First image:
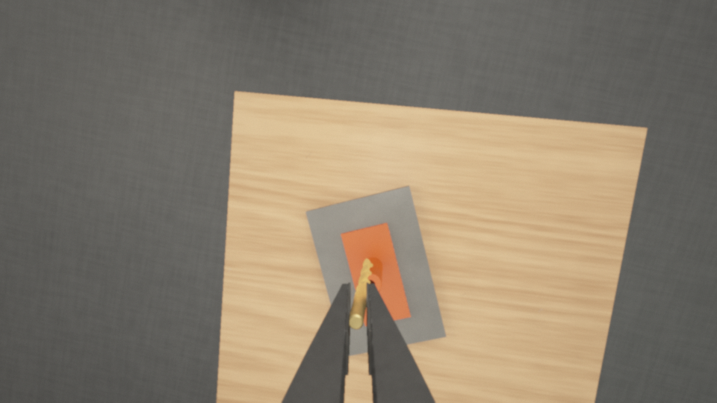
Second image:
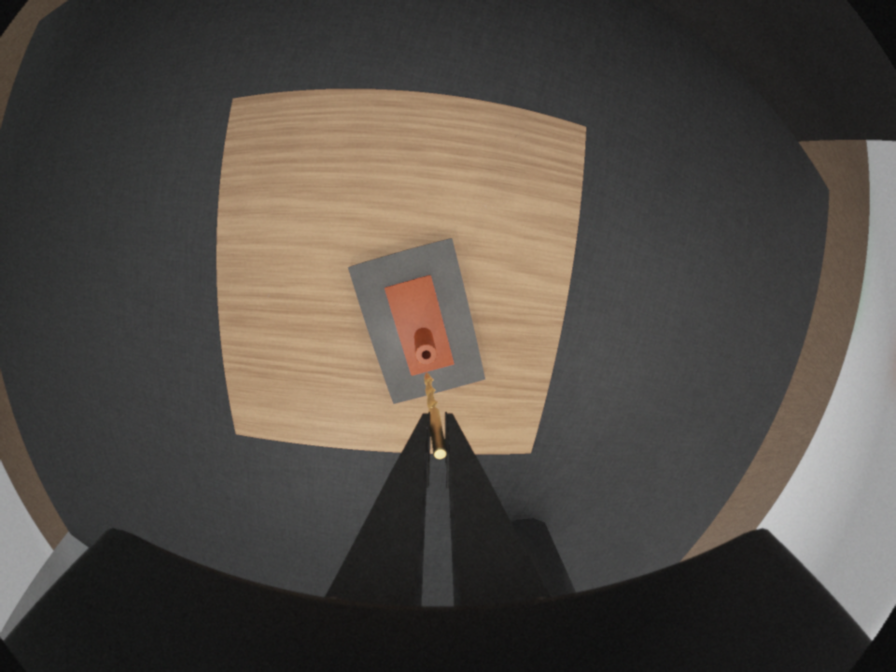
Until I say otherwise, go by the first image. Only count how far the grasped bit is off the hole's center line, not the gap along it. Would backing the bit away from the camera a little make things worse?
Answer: No

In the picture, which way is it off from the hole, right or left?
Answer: left

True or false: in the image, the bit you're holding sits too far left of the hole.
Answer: True
